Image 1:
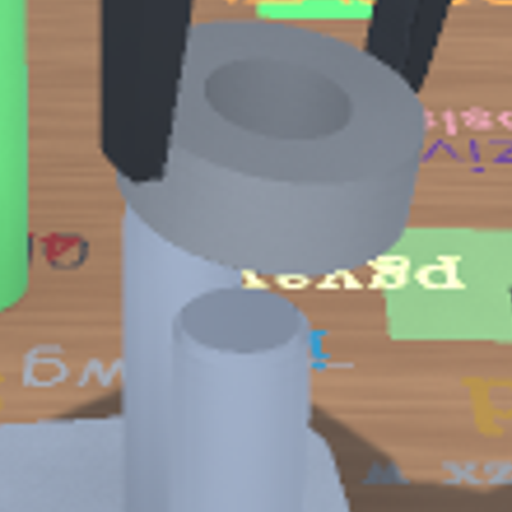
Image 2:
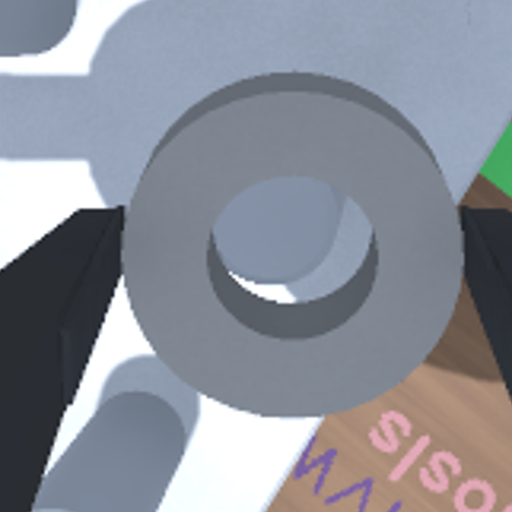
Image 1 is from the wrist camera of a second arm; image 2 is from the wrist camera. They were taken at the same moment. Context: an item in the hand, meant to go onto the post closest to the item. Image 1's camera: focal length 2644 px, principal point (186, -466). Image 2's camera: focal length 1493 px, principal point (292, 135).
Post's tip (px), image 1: (241, 319)
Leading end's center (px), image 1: (261, 188)
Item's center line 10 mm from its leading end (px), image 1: (275, 115)
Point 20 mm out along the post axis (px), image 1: (243, 166)
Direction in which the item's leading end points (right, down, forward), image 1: [-0.15, 0.93, 0.32]
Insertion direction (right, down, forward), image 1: [-0.01, 0.96, 0.26]
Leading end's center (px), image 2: (292, 227)
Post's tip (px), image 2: (269, 220)
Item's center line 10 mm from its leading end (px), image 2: (292, 252)
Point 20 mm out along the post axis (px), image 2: (254, 243)
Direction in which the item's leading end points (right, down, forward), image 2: [0.00, -0.20, 0.98]
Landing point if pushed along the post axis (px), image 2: (301, 210)
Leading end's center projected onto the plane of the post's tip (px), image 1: (259, 304)
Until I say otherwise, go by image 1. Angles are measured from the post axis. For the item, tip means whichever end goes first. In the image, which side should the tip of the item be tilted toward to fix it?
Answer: Right
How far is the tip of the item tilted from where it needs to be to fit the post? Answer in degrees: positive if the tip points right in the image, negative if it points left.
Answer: -8.0°
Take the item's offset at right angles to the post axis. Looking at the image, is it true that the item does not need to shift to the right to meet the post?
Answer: Yes
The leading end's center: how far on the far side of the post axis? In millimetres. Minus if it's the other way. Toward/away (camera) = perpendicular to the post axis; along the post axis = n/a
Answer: 3
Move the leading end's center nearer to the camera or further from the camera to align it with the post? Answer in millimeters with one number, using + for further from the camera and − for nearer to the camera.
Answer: -3
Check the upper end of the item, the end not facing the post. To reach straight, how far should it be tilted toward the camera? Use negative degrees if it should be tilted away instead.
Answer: -3.6°
